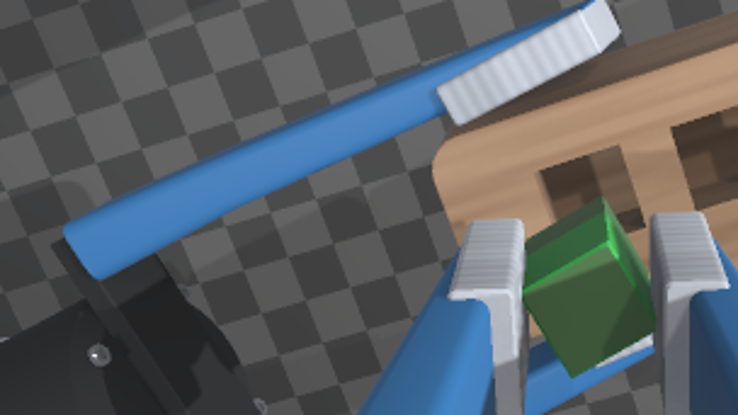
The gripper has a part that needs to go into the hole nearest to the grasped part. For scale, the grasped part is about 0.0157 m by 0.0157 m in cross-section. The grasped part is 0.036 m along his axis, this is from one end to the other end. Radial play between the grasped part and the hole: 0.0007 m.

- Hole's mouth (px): (590, 200)
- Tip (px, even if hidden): (586, 254)
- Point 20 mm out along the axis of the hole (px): (592, 227)
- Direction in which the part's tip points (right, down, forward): [-0.03, -0.27, 0.96]
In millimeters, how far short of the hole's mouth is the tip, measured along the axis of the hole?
Can't tell exactly when looking along the axis: about 12 to 36 mm. A look from the side would help.
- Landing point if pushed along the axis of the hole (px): (585, 226)
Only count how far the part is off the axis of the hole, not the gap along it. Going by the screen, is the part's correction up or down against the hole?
The correction is up on the screen.
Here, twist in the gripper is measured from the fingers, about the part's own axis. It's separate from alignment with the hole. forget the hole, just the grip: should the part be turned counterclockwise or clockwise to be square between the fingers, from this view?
clockwise
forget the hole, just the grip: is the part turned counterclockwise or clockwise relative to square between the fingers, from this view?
counterclockwise
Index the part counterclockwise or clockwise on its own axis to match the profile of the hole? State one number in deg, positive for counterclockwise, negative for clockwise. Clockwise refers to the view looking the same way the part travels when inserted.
-12.3
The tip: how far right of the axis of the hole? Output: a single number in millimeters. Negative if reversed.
-0.9
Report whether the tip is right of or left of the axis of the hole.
Left
